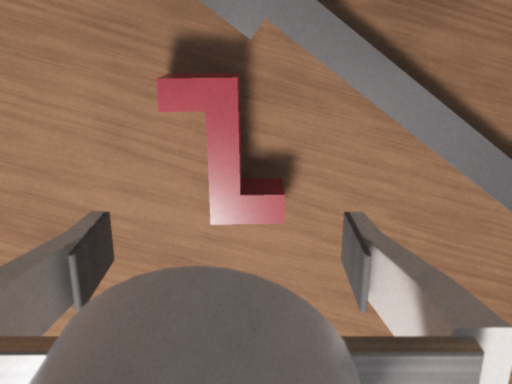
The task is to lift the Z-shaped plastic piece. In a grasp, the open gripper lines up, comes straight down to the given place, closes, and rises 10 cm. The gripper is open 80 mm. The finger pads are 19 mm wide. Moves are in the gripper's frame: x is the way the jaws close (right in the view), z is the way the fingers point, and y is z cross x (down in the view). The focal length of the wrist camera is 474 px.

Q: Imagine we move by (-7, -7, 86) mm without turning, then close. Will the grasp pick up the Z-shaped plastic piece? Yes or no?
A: No

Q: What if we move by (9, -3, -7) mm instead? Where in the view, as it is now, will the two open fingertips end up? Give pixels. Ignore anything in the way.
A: (131, 236) and (372, 236)

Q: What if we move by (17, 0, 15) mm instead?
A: (168, 220) and (379, 220)

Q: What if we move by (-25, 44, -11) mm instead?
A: (46, 361) and (271, 361)

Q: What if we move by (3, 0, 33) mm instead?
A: (142, 204) and (335, 204)

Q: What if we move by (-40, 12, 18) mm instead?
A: (27, 246) and (230, 247)

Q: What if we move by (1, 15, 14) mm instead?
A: (128, 257) and (336, 258)

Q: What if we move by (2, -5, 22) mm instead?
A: (131, 200) and (337, 200)

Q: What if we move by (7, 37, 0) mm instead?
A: (139, 326) and (354, 326)
